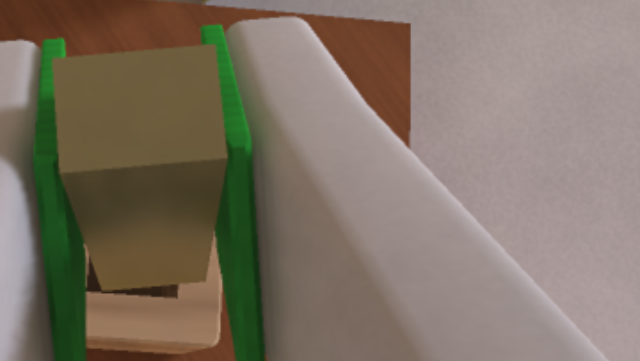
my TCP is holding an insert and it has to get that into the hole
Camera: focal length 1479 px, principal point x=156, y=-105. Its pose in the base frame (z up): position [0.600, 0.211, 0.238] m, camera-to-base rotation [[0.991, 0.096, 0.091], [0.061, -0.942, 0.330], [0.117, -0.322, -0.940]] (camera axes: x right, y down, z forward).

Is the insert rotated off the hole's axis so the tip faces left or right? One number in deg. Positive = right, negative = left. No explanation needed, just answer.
7.2
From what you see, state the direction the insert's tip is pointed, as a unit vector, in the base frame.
[0.13, -0.04, -0.99]
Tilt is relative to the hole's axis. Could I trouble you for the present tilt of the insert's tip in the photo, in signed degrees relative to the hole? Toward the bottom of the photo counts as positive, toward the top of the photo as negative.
+2.6°
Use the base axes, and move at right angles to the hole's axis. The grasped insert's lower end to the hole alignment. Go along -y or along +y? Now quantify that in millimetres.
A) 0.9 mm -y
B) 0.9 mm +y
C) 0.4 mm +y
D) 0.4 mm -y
B
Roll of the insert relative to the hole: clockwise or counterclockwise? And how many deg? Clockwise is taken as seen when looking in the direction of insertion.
Counterclockwise, 8.4 degrees
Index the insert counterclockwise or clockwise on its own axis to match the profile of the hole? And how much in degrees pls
Clockwise, 8.4 degrees
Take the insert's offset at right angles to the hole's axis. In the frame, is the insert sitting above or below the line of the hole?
Below
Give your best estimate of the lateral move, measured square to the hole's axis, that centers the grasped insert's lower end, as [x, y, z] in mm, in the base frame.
[0.7, 0.9, 0.0]
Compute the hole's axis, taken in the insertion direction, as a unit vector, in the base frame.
[0.00, 0.00, -1.00]
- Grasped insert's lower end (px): x=150, y=249
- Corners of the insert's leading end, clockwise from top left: x=96, y=217, x=198, y=208, x=205, y=281, x=102, y=291
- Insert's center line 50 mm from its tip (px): x=143, y=159
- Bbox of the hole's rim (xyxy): [86, 225, 181, 298]
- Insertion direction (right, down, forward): [-0.12, 0.32, 0.94]
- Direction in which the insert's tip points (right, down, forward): [0.01, 0.37, 0.93]
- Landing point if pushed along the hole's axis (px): x=128, y=268
